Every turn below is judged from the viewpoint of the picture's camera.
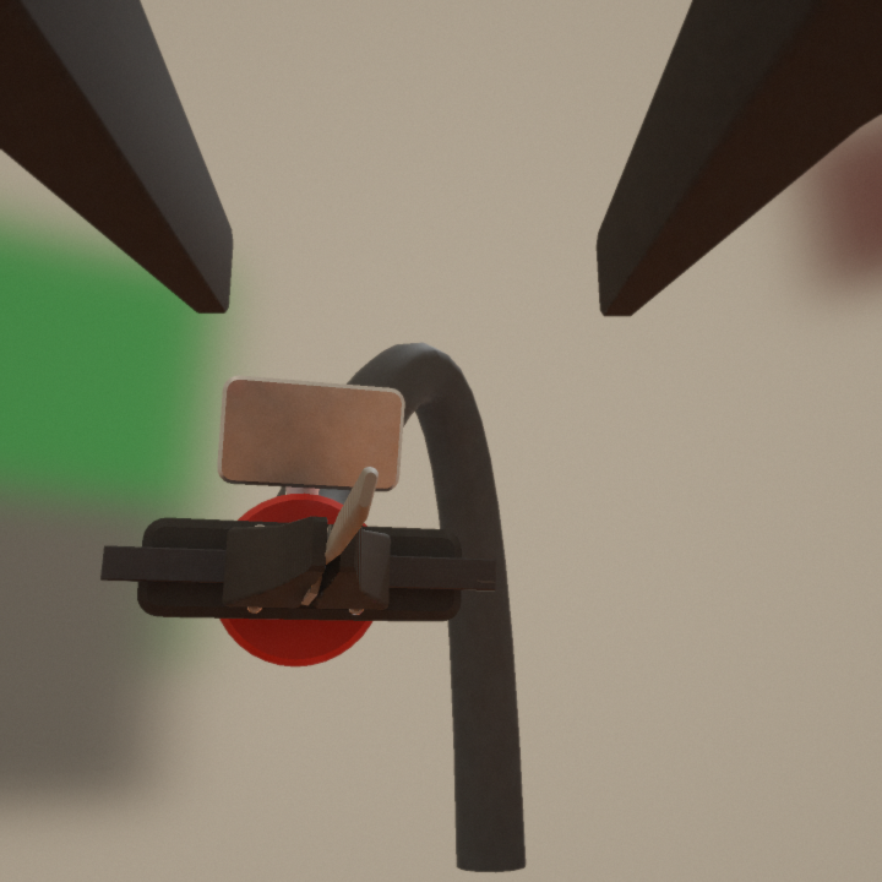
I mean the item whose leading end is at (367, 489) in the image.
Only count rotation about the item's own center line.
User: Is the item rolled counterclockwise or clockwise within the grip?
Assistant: Clockwise

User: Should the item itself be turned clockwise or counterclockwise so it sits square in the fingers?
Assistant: Counterclockwise
